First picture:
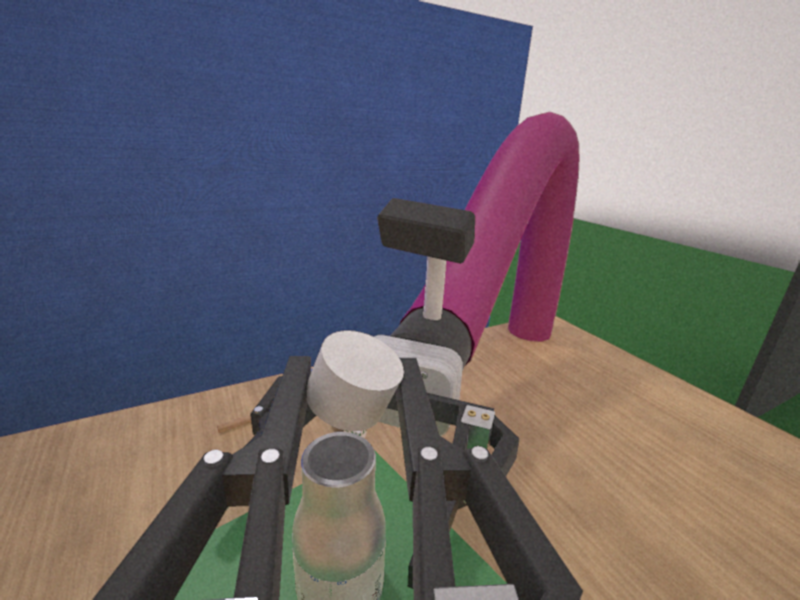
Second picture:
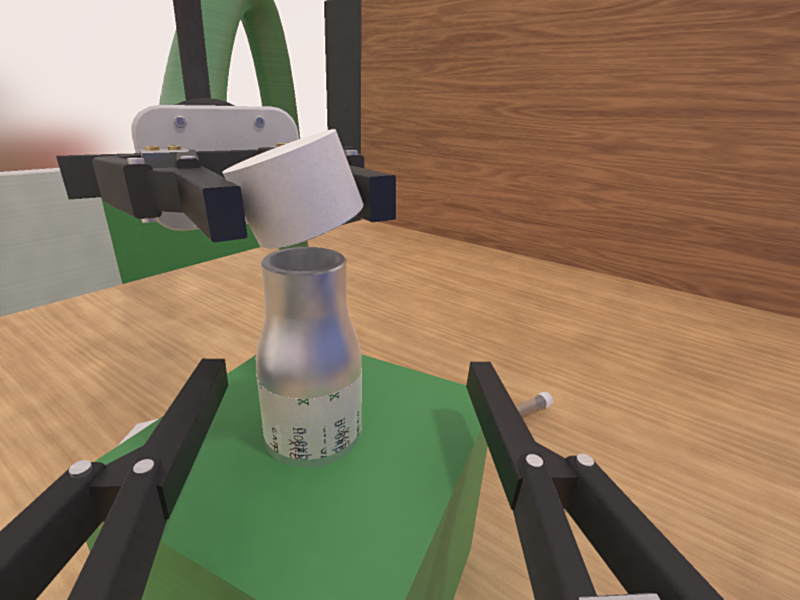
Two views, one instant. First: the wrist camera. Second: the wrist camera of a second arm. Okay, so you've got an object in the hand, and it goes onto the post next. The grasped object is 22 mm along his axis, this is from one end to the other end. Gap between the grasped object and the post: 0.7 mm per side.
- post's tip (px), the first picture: (338, 456)
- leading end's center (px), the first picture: (345, 398)
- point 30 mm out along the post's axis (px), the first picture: (337, 390)
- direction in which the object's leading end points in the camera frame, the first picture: [-0.38, 0.81, 0.45]
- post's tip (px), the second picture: (304, 259)
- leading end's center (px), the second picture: (311, 223)
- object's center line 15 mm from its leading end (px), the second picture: (290, 173)
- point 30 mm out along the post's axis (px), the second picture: (299, 165)
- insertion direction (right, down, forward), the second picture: [-0.04, 0.91, 0.42]
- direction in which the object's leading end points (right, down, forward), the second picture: [0.31, 0.84, 0.45]
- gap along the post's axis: 15.7 mm
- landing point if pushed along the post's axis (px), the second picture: (314, 273)
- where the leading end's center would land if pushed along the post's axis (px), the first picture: (345, 430)
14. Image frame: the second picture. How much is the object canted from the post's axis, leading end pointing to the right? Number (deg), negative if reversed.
21
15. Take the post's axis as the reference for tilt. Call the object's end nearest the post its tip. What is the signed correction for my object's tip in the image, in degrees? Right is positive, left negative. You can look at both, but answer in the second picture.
-21°
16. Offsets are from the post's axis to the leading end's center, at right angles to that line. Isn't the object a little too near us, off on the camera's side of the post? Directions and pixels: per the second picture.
Yes
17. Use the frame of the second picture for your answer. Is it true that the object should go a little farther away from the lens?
Yes
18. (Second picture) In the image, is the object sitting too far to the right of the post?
Yes
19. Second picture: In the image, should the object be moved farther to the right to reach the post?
No
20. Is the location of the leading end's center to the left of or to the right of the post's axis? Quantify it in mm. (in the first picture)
right, 2.6 mm
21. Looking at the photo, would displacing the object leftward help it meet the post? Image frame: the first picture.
Yes
